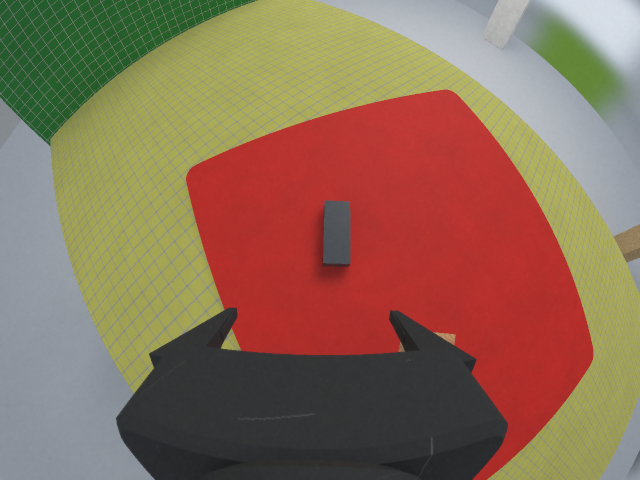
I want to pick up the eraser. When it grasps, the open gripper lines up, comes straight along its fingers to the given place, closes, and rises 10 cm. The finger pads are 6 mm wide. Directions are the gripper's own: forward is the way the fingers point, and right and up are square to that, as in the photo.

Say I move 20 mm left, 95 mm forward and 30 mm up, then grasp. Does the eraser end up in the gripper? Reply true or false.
false

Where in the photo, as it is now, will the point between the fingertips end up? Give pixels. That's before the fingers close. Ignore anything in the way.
(292, 230)
